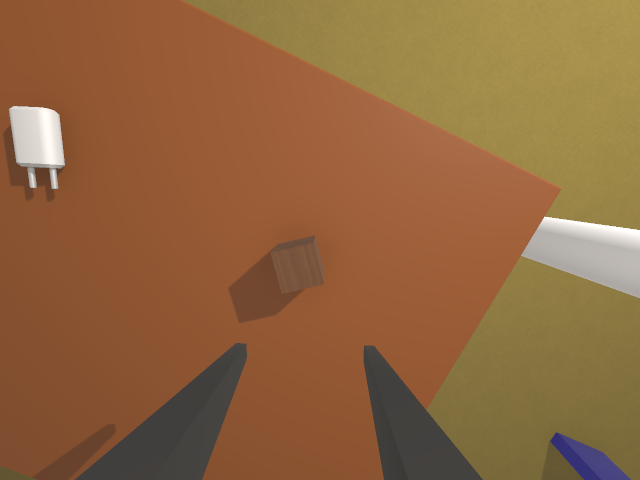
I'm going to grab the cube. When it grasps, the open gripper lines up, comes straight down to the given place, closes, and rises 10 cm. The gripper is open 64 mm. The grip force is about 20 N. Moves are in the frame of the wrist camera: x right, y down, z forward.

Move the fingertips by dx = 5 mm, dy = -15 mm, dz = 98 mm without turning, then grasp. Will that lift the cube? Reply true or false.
false
